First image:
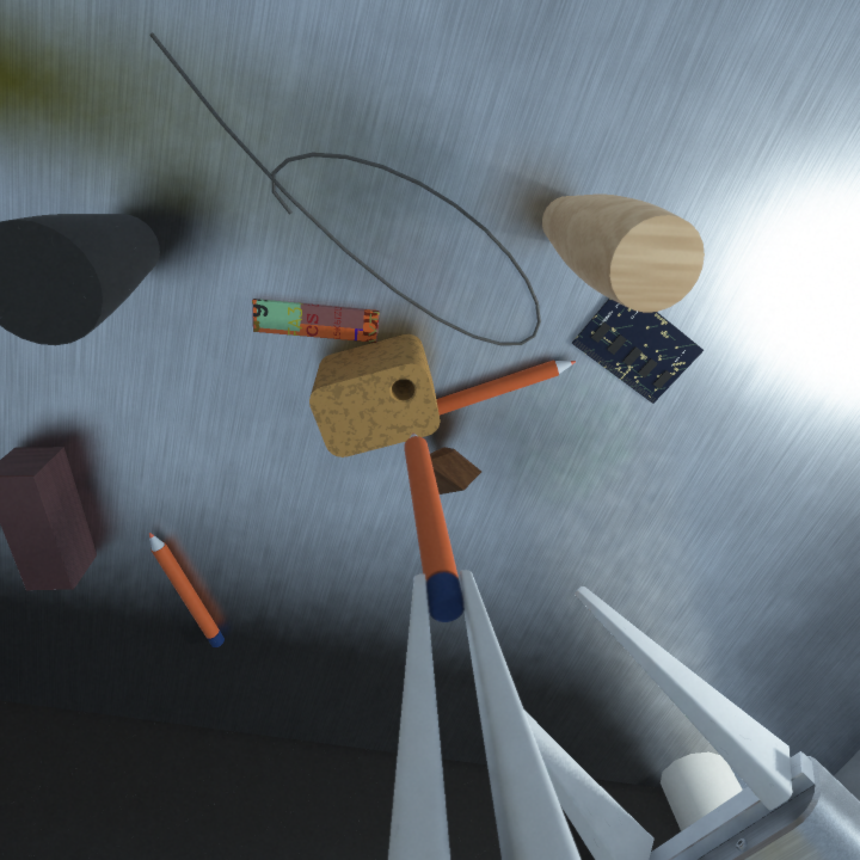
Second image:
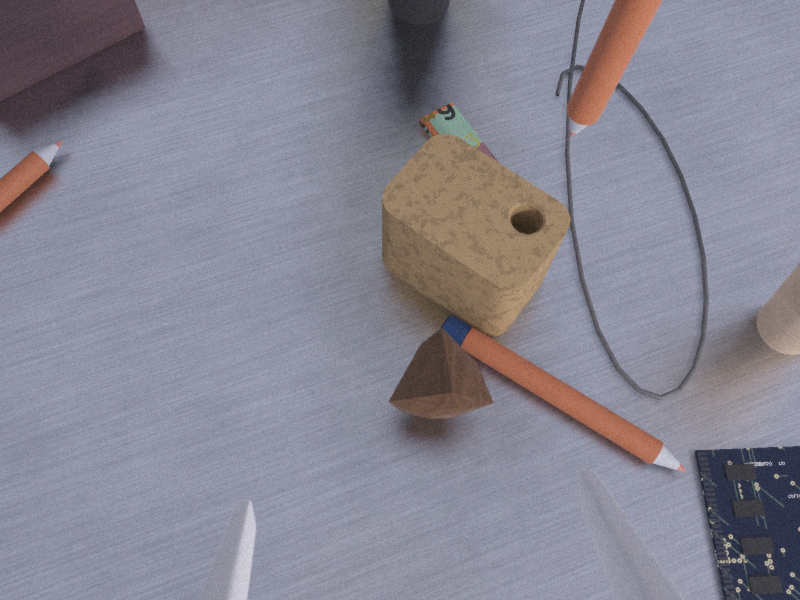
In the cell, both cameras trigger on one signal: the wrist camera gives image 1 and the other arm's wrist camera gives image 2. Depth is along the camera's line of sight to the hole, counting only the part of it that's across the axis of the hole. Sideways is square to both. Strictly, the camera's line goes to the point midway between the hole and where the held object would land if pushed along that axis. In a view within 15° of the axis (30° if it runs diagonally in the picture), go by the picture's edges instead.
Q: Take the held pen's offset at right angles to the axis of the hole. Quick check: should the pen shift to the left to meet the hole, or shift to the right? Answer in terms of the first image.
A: It should shift to the left.
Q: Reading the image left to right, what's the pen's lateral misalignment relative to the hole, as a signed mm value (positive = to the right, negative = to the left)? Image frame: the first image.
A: +3.4 mm
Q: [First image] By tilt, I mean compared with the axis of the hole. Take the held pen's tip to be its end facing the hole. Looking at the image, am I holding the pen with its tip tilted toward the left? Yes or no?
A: Yes
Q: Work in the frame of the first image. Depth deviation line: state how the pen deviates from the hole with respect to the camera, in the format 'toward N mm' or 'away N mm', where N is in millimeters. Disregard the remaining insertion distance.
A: toward 2.0 mm
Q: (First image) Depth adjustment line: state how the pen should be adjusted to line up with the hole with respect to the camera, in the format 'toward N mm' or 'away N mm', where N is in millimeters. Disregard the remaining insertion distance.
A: away 2.0 mm
